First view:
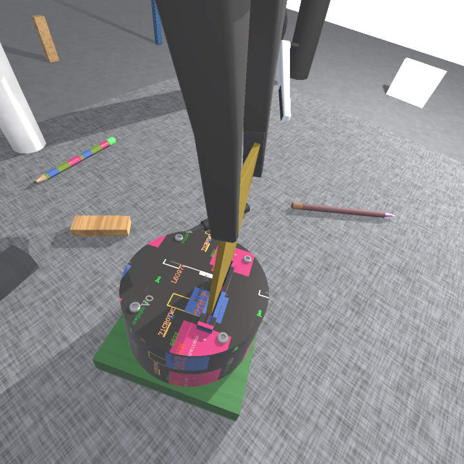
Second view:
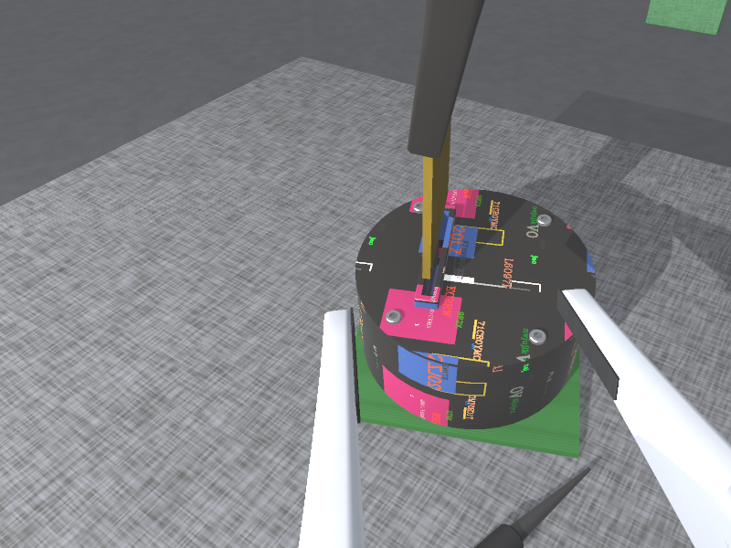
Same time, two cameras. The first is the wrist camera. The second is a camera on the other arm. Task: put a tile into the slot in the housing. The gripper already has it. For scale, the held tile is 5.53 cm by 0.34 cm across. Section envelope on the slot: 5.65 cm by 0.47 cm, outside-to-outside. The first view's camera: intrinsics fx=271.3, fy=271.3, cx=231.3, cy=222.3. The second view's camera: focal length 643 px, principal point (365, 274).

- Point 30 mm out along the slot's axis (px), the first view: (224, 261)
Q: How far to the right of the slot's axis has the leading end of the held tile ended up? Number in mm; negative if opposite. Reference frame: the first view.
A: +0.5
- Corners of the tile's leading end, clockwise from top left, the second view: (440, 193), (447, 193), (430, 279), (422, 278)
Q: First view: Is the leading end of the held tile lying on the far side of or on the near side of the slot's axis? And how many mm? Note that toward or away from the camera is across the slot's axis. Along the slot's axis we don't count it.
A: Far side, 0.2 mm
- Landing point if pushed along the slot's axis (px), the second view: (435, 249)
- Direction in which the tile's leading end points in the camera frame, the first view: [-0.15, 0.74, 0.65]
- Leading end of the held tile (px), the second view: (435, 233)
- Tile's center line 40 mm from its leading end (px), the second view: (437, 163)
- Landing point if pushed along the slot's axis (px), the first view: (219, 288)
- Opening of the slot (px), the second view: (436, 249)
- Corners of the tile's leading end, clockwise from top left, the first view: (230, 251), (234, 252), (211, 314), (206, 312)
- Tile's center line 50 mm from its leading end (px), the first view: (233, 226)
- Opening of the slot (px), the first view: (219, 288)
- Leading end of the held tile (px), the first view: (221, 279)
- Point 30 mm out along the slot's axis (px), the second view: (437, 200)
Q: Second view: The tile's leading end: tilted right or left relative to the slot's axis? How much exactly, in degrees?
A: 0 deg
